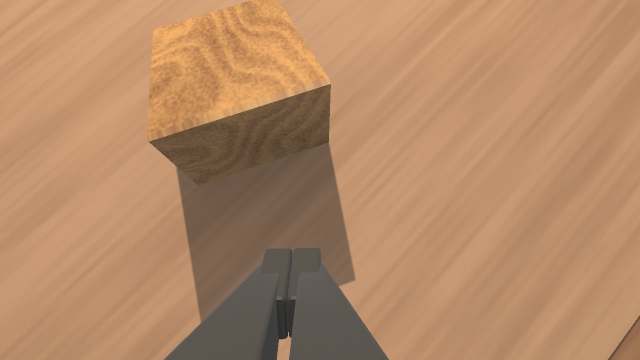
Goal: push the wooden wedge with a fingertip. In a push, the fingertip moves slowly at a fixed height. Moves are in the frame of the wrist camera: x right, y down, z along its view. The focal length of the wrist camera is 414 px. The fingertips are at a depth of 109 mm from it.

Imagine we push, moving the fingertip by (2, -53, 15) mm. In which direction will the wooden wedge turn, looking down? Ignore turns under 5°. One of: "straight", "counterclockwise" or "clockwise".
counterclockwise

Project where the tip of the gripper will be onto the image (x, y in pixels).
(302, 78)

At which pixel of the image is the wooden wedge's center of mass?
(238, 88)
